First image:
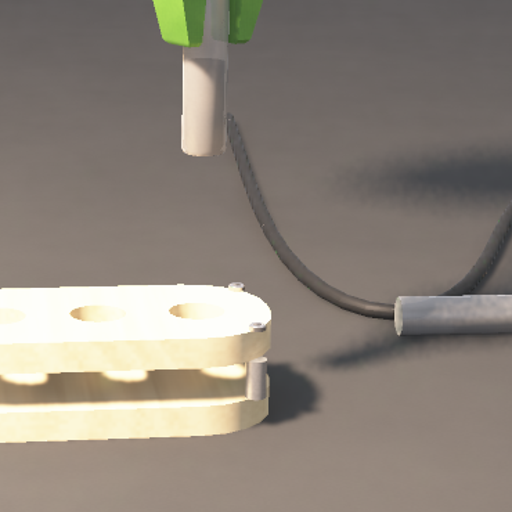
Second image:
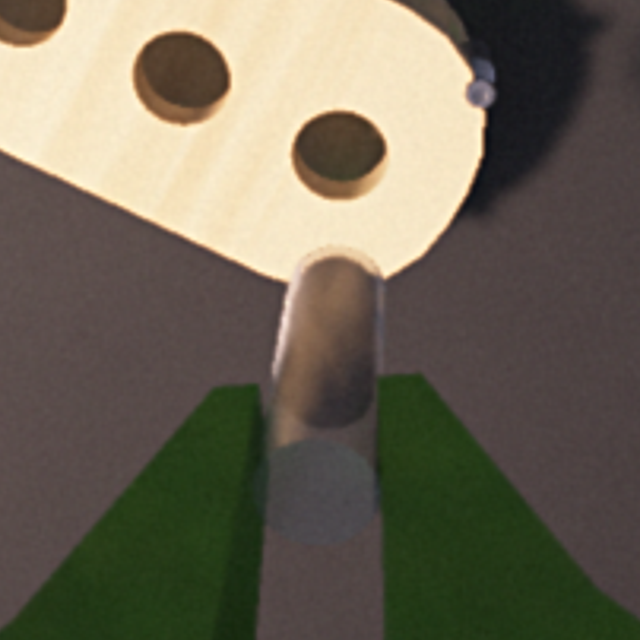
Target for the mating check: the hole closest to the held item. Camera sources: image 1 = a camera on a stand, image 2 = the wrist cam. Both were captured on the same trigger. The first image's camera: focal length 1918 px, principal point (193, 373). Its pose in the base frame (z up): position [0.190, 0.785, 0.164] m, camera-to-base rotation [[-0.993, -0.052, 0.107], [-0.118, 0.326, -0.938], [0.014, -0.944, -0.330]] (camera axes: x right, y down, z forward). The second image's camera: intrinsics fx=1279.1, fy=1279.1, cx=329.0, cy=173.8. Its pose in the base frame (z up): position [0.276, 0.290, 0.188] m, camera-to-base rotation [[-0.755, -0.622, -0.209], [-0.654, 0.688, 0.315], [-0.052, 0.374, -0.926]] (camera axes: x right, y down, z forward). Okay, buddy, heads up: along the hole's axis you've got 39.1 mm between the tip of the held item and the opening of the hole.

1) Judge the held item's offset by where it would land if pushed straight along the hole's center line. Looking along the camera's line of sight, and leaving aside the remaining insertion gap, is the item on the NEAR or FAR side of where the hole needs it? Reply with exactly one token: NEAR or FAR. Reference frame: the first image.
FAR
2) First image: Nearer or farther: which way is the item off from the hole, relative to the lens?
Farther
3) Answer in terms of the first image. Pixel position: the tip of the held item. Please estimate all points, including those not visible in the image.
(204, 151)
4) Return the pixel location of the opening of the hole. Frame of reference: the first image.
(196, 311)
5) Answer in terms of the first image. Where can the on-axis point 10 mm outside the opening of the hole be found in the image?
(197, 271)
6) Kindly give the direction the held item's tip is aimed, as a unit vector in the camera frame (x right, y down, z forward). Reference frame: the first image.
[-0.01, 0.94, 0.33]
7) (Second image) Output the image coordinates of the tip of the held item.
(337, 285)
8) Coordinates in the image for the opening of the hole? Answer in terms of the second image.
(339, 156)
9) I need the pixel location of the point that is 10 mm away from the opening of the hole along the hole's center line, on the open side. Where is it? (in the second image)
(336, 184)
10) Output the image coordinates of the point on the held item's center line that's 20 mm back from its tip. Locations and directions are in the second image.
(327, 381)
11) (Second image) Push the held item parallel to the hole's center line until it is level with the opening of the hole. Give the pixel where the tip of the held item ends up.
(350, 155)
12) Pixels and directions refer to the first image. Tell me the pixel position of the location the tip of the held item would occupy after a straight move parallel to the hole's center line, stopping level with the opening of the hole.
(201, 309)
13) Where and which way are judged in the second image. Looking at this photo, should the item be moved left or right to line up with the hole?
It should be moved left.
